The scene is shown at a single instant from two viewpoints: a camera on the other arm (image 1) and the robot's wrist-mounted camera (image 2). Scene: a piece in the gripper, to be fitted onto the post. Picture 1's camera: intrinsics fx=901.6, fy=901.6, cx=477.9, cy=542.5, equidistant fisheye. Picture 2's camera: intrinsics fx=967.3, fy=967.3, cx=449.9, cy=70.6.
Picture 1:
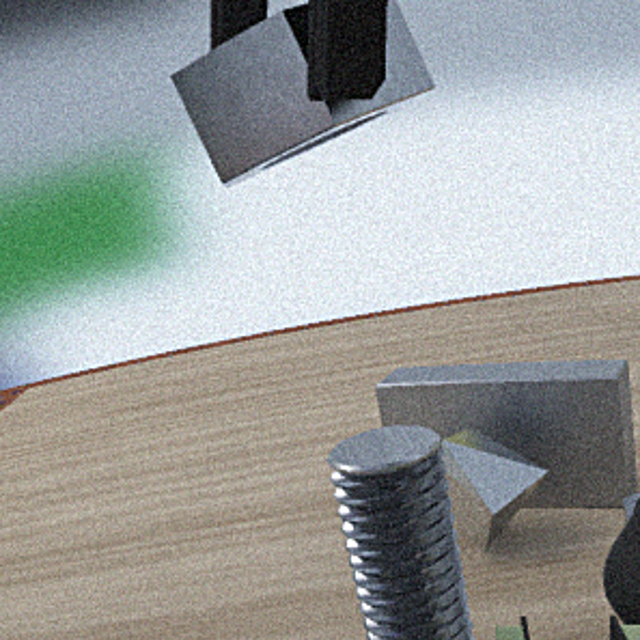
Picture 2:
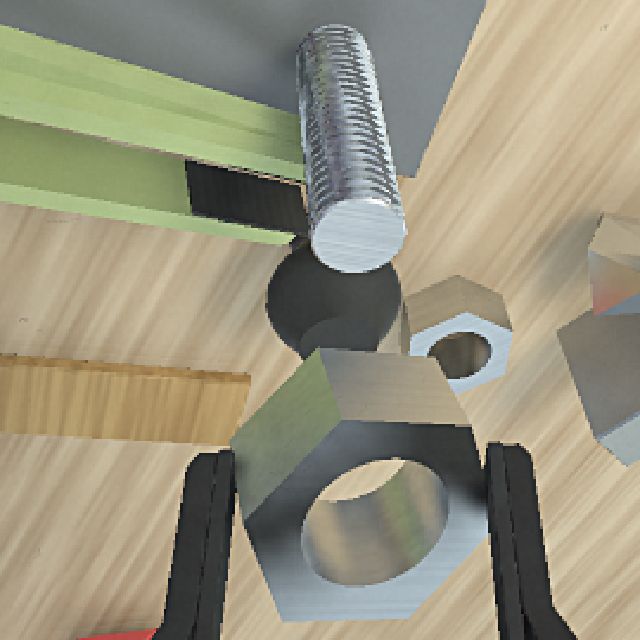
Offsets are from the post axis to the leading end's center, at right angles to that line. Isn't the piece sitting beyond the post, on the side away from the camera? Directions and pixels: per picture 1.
No

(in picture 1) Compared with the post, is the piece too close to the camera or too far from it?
Too close

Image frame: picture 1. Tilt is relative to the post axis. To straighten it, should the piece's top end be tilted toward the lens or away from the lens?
Toward the lens, 3 degrees.

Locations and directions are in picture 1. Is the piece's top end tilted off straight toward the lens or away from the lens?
Away from the lens, 3 degrees.

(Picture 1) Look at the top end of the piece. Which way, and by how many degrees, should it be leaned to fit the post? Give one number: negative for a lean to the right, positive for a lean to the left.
-15°

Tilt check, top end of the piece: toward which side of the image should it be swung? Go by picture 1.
Right

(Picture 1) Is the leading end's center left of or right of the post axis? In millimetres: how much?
0.5 mm left

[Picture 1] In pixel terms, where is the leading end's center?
x=324, y=139

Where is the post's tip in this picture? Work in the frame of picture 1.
x=383, y=444

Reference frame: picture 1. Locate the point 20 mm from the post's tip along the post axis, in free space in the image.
x=356, y=299

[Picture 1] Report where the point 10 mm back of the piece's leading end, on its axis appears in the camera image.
x=289, y=64

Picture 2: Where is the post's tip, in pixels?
x=358, y=237

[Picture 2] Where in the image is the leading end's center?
x=349, y=443

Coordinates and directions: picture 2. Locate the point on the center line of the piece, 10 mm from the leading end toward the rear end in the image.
x=369, y=500

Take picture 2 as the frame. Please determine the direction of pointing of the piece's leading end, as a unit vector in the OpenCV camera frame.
[-0.31, -0.30, 0.90]

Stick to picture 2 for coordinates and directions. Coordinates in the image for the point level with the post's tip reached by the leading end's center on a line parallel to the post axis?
x=328, y=227

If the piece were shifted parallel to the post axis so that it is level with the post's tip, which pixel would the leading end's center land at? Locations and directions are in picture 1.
x=382, y=459

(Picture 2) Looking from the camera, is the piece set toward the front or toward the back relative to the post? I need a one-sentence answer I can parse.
It is set toward the front.

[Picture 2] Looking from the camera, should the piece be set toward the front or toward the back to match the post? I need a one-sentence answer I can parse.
It should be set toward the back.
